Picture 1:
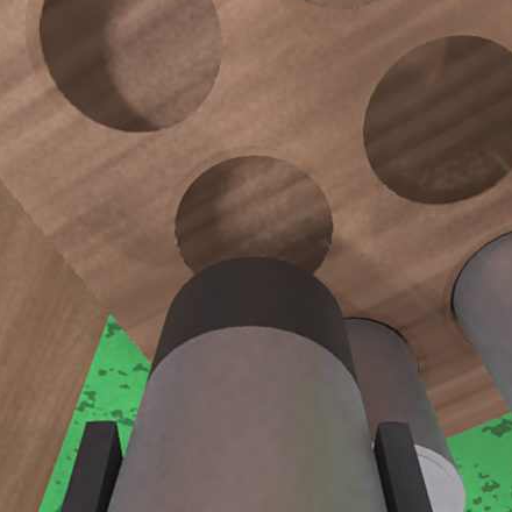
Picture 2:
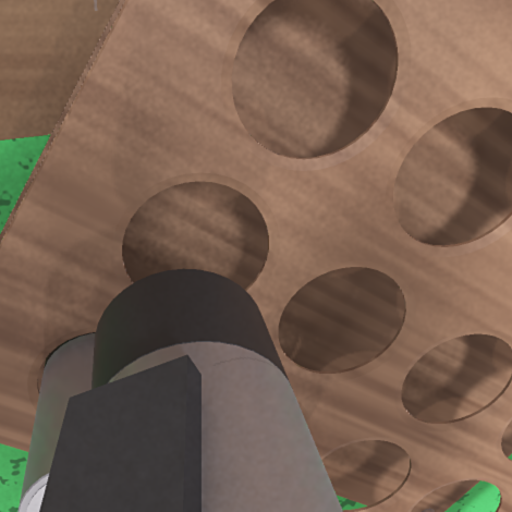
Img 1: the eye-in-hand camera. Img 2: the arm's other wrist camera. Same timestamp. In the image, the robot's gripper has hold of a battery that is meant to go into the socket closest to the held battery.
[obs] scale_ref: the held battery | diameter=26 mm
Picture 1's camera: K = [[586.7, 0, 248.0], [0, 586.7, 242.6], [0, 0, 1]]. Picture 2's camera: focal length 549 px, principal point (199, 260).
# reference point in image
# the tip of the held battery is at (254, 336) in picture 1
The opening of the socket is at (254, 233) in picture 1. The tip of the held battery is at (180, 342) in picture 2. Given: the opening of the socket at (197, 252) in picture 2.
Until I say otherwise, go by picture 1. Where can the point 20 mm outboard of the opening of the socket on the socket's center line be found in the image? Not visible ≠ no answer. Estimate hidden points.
(254, 291)
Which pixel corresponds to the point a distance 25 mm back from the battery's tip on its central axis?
(250, 469)
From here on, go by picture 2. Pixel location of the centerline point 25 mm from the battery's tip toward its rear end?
(202, 474)
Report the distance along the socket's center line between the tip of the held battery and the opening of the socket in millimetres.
22.8 mm
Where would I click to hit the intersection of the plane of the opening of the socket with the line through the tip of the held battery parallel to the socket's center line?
(169, 266)
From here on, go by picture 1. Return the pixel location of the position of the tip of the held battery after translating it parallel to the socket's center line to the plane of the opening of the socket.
(253, 263)
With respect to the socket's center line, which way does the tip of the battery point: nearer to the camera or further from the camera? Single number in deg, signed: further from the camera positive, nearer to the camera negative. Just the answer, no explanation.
1
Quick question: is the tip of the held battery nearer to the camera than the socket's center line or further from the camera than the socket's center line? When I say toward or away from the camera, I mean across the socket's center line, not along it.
Further
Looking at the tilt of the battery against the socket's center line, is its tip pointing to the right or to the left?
Right
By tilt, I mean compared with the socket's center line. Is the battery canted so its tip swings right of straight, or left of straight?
Right
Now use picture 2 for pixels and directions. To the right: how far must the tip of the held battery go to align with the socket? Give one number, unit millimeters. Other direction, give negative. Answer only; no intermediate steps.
5.6
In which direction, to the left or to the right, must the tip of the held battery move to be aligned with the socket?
Right
